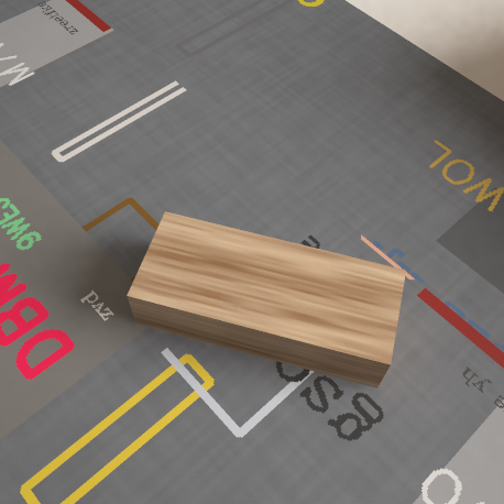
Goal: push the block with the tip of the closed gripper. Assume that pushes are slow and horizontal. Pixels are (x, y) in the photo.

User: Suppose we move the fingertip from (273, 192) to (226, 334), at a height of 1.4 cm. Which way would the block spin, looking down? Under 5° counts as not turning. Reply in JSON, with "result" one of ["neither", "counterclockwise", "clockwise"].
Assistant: {"result": "counterclockwise"}

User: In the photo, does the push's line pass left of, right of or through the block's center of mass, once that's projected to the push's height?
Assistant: Left of it

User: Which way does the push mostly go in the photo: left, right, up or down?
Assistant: down
